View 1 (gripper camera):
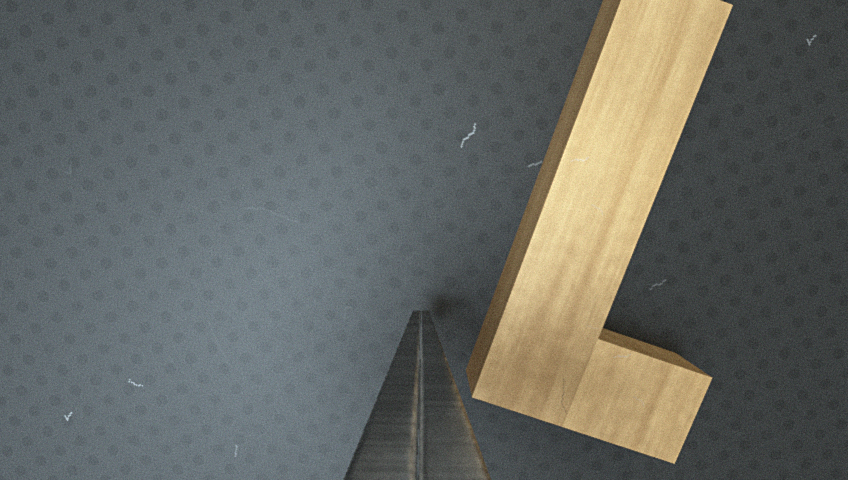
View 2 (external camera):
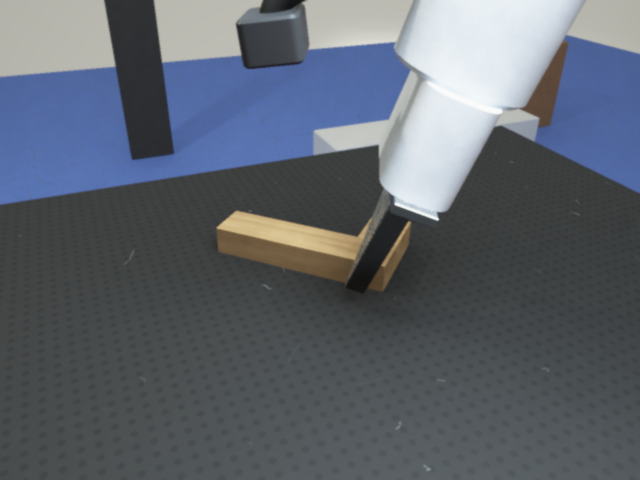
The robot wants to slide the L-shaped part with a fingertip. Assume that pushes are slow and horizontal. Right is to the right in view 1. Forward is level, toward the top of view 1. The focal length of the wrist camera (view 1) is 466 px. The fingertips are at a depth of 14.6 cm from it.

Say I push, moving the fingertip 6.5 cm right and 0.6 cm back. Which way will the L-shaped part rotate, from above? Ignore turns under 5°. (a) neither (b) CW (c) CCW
c
